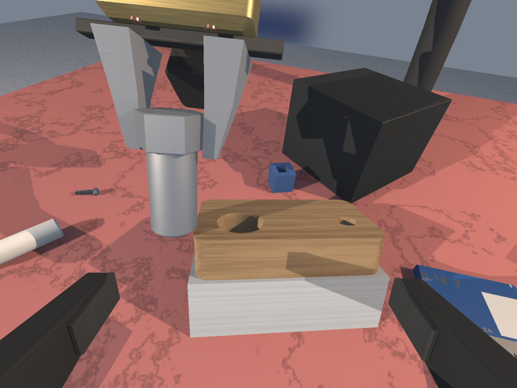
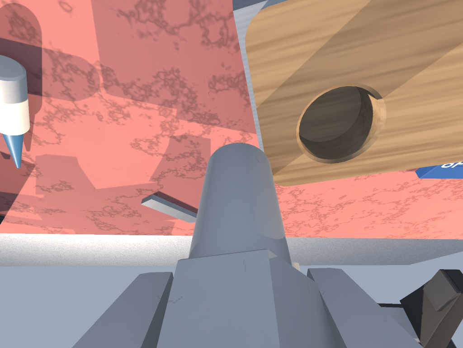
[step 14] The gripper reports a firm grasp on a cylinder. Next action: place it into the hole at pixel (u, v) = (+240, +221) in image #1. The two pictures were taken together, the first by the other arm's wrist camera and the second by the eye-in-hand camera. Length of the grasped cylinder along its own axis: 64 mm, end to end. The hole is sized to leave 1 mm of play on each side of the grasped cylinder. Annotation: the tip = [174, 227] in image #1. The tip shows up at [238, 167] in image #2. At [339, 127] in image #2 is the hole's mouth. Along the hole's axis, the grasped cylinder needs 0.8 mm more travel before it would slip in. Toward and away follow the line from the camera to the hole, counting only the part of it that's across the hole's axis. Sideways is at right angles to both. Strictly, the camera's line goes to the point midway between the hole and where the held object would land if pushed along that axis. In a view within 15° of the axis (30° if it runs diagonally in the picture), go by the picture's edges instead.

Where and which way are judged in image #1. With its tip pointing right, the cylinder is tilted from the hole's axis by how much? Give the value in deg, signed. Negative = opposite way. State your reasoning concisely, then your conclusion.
Tip at [174, 227]
50 mm back along its center line: [171, 140]
If it were straight, that would be at [169, 139]
The difference has a component of 3.5 px right
At about 2.05 px/mm, that's 3.5 / 2.05 = 1.7 mm
Its back end leans asin(1.7 / 50) = 2° that way, so its tip points left
Final answer: -2
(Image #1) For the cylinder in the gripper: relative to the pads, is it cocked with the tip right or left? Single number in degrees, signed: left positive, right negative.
-1
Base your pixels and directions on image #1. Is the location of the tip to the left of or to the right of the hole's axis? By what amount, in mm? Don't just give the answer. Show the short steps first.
Tip at [174, 227], hole at [240, 221]
Gap along the axis ≈ 0.8 mm
Pushed straight in, it lands at [174, 229]
Its miss has a component of 66.0 px left
Scale that way ≈ 1.7 px/mm
Offset = 66.0 / 1.7 = 38.8 mm
Final answer: 38.8 mm left
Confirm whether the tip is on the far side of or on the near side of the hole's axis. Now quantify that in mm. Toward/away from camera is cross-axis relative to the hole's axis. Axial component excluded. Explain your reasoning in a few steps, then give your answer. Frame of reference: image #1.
Image #1: tip at [174, 227], hole at [240, 221]
Image #2: tip at [238, 167], hole at [339, 127]
Let g be the gap along the axis, d the offset away from image #1's camera, and s the offset to the right in image #1
s ≈ -38.7 mm
In image #1 it looks -4.0 mm out along the axis: 0.9 g + 0.43 d + 0.06 s = -4.0
In image #2 it looks -11.9 mm out along the axis: 0.52 g - 0.74 d + 0.44 s = -11.9
Solving: g = 1.1 mm, d = -6.2 mm
Final answer: 6.2 mm to the near side
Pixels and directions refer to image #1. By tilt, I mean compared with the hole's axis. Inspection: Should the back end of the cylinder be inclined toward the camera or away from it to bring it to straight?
The back end should be inclined 3° away from the camera.
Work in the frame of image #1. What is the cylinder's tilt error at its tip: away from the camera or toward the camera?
The tip is off by 3° away from the camera.
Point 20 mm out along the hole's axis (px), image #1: [241, 191]
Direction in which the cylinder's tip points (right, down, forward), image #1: [-0.09, 0.92, 0.37]
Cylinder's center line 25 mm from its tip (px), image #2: [238, 215]
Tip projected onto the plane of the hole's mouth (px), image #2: [238, 166]
